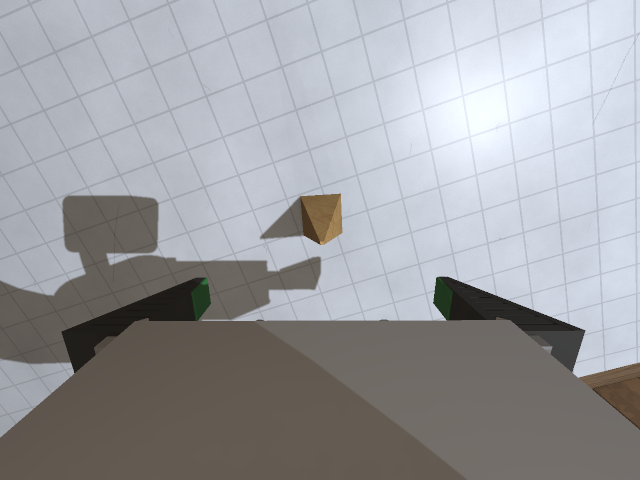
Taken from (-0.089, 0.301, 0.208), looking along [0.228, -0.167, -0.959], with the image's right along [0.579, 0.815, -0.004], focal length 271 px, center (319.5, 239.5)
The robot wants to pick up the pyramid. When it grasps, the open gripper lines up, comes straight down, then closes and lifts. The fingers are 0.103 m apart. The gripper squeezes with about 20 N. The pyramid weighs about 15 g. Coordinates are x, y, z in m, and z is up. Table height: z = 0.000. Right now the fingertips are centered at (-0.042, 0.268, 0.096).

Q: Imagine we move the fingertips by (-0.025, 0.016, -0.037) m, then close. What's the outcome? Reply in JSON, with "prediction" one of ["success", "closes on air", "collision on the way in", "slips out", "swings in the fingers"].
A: {"prediction": "closes on air"}

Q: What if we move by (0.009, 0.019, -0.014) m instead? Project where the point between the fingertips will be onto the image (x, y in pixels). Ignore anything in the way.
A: (363, 271)

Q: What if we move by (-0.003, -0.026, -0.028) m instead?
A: (280, 288)

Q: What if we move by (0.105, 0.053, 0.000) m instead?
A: (523, 387)

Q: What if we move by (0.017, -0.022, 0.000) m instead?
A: (305, 340)
